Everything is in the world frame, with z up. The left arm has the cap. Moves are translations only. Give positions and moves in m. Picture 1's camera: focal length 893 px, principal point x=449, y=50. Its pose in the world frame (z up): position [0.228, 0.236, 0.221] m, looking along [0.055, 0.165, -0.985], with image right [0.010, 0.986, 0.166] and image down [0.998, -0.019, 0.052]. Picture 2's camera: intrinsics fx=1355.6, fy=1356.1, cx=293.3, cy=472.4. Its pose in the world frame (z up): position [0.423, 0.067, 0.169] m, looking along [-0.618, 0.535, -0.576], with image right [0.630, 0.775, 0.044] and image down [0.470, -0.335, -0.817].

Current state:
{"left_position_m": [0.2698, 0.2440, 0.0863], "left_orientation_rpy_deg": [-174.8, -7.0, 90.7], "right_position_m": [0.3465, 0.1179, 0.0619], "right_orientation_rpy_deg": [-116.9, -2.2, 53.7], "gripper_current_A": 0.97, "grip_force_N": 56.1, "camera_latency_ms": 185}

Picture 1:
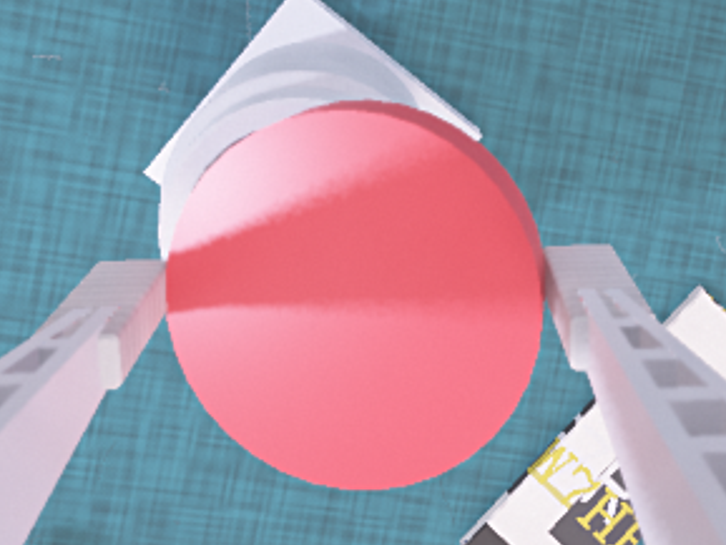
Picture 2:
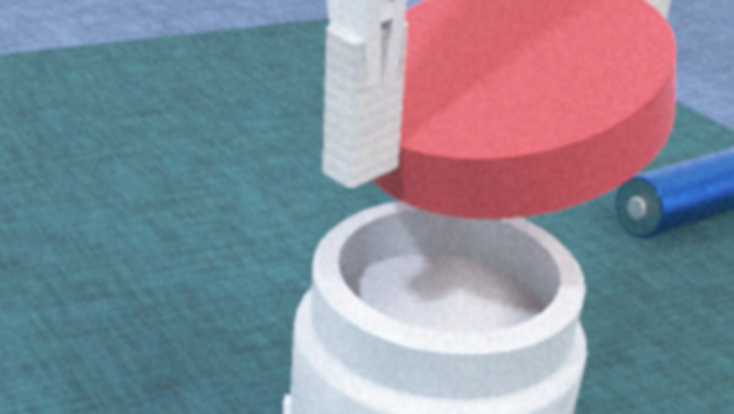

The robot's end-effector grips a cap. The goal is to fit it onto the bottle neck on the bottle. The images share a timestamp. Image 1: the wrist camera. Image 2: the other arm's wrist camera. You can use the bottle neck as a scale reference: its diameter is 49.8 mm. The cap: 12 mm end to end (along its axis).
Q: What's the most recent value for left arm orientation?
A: [-174.8, -7.0, 90.7]
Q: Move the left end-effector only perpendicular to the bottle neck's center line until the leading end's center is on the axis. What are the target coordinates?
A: [0.2714, 0.2312, 0.0852]
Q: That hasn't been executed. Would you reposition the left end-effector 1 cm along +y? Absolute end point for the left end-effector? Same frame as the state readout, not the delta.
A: [0.2698, 0.2540, 0.0863]
